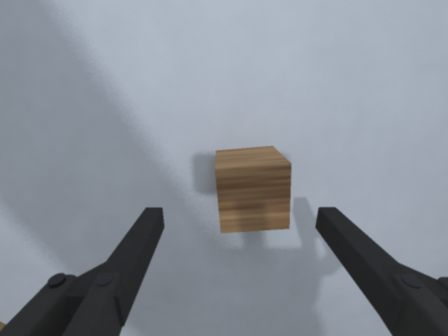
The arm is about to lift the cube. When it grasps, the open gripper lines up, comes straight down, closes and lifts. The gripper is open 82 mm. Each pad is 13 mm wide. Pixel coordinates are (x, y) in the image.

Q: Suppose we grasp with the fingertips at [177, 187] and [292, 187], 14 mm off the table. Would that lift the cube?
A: Yes
